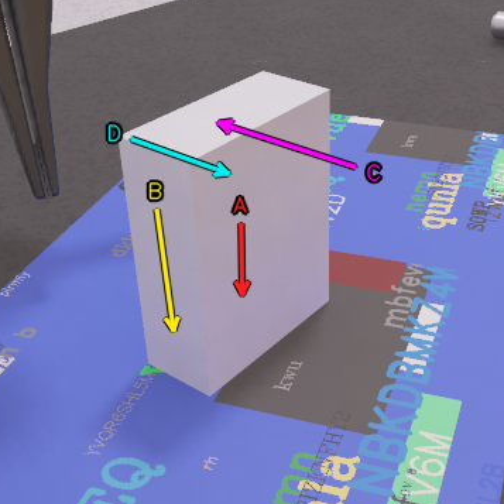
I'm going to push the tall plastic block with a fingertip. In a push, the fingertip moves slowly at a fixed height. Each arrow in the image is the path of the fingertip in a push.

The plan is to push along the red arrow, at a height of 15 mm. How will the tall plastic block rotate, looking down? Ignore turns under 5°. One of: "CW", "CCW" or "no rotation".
CW
